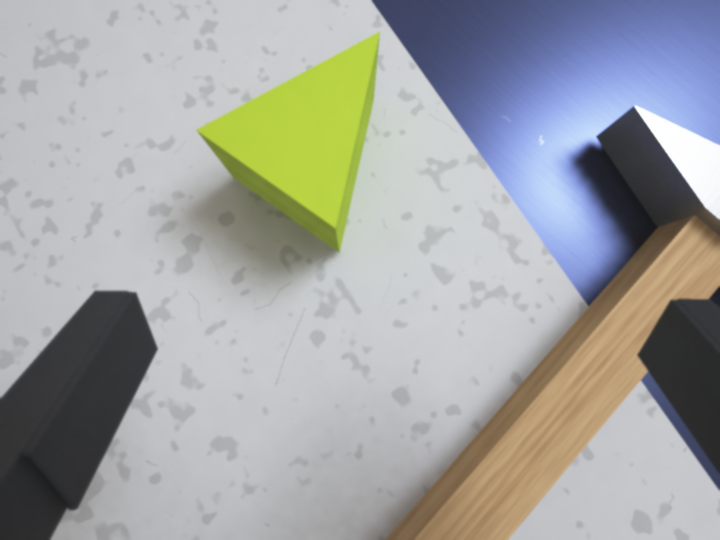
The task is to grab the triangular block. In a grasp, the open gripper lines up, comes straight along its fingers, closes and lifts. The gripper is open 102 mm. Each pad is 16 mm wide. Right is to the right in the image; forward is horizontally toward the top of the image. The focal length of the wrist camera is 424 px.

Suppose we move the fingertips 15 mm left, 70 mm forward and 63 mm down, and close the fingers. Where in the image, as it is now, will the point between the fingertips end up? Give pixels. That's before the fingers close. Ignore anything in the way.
(340, 138)

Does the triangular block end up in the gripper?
Yes
